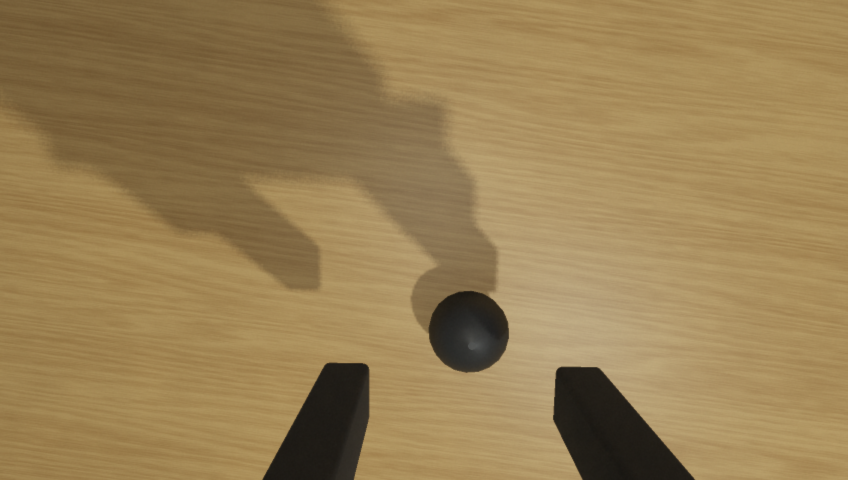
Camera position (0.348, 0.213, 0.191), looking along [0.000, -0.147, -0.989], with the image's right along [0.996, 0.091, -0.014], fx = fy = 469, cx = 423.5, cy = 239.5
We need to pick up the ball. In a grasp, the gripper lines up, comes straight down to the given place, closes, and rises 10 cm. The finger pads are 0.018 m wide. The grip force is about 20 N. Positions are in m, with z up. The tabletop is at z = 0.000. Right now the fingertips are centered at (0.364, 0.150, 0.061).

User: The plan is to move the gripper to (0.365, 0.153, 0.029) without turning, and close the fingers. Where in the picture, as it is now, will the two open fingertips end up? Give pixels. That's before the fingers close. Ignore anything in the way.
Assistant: (384, 342) and (534, 345)

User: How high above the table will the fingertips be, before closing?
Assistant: 0.029 m

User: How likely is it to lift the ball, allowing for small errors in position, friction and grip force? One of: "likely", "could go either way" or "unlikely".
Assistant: unlikely

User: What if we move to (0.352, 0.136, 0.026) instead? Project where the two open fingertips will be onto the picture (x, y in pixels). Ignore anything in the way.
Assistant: (349, 378) and (494, 380)
